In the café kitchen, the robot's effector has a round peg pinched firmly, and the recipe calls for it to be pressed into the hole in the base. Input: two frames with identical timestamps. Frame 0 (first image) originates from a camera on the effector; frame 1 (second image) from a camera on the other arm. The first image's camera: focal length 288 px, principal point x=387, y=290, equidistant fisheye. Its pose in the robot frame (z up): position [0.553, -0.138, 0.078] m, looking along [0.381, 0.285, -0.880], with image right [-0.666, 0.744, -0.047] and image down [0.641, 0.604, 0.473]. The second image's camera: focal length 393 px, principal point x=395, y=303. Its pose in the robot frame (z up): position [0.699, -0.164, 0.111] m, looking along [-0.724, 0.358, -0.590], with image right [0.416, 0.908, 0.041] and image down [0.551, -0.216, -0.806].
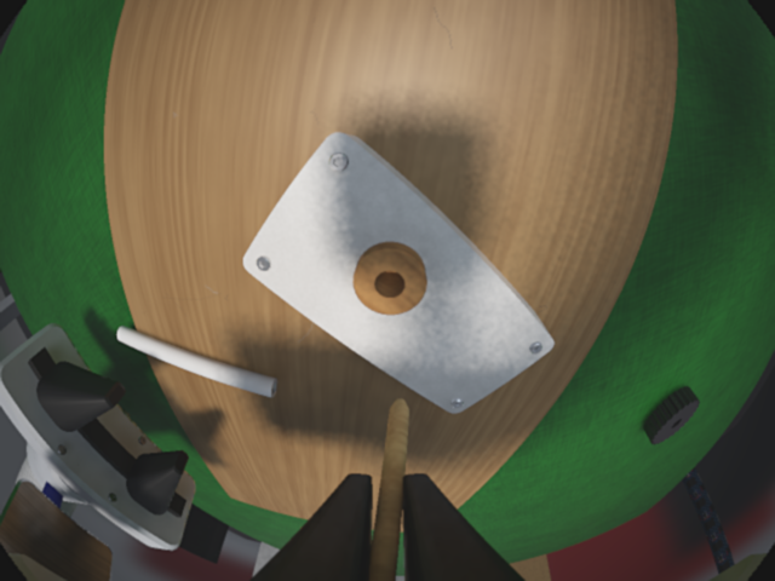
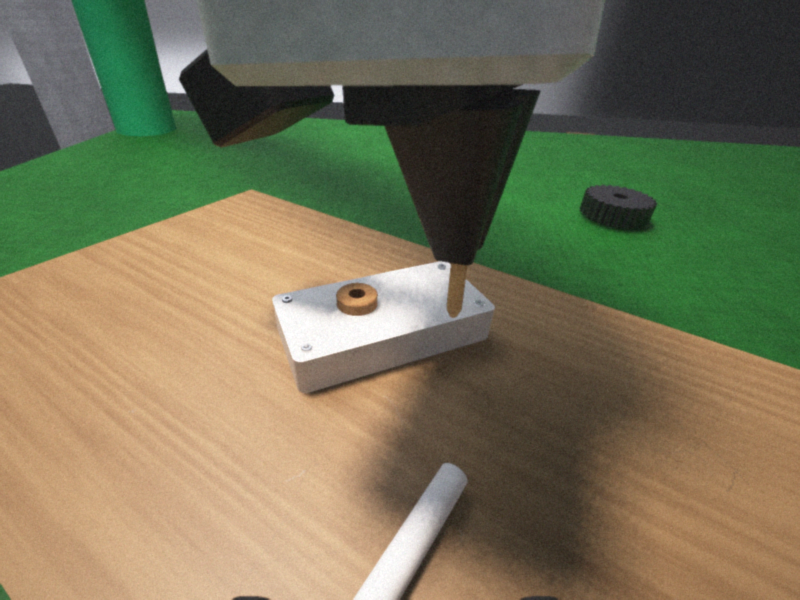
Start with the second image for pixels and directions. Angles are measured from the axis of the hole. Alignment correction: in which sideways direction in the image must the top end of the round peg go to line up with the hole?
Right

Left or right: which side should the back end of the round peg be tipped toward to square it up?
Right

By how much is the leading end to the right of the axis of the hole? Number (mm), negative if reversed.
+37.9

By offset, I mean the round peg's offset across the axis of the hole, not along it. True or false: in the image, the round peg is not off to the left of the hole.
True

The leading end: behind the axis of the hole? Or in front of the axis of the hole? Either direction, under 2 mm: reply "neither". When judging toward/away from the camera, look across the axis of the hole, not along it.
In front

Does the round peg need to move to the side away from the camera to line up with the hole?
Yes

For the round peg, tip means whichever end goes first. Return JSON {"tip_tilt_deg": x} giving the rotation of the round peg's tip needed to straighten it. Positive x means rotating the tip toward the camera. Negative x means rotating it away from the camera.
{"tip_tilt_deg": 2}

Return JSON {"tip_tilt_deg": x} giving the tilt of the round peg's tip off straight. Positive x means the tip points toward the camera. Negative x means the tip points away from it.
{"tip_tilt_deg": -2}
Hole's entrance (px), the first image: x=389, y=284
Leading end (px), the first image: x=400, y=401
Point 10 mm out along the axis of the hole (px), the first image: x=387, y=308
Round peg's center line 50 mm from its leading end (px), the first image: x=381, y=572
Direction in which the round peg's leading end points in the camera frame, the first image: [0.10, -0.45, 0.89]
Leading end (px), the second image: x=453, y=315
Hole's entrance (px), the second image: x=357, y=293
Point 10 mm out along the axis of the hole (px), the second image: x=356, y=272
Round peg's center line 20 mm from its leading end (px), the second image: x=458, y=271
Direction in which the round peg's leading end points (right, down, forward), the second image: [0.00, 0.78, 0.62]
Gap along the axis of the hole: 0.2 mm
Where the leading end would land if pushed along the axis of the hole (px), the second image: x=453, y=315
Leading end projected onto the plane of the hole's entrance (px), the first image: x=400, y=401

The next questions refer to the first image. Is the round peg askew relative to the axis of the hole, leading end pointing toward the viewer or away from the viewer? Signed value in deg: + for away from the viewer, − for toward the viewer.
+1

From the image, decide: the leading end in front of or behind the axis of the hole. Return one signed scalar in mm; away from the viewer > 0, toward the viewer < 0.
+39.2

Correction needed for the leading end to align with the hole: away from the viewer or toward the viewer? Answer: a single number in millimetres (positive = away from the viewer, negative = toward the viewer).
-39.2
